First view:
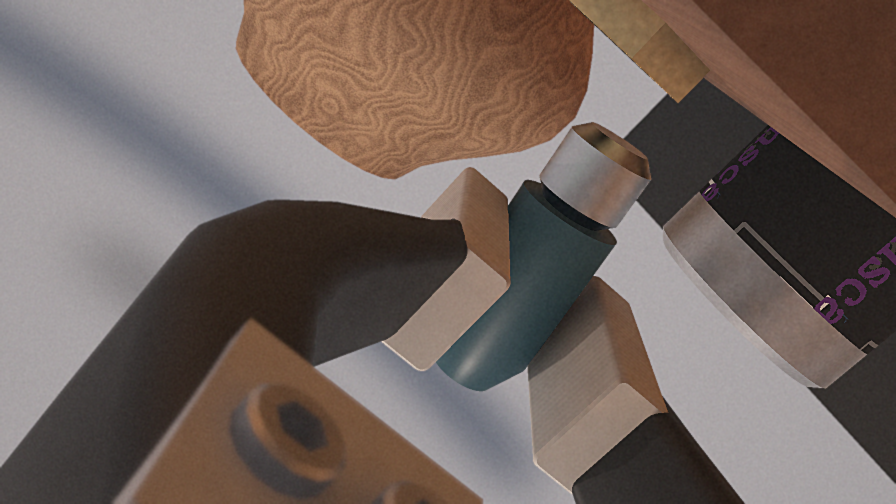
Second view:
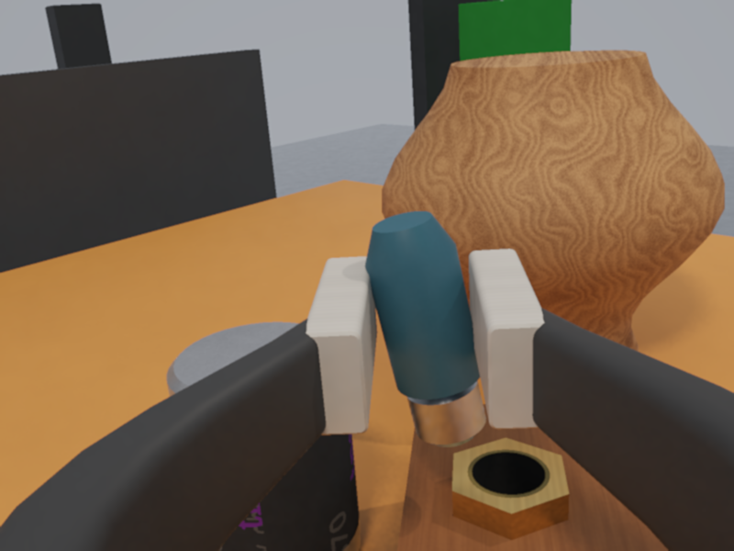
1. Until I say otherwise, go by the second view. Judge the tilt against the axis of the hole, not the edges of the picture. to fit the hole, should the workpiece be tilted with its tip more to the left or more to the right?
left
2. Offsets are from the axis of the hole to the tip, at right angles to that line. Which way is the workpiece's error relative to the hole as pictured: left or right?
Left
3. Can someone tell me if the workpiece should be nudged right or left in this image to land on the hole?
It should be nudged right.
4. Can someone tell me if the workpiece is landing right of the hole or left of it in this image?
It's landing left of it.
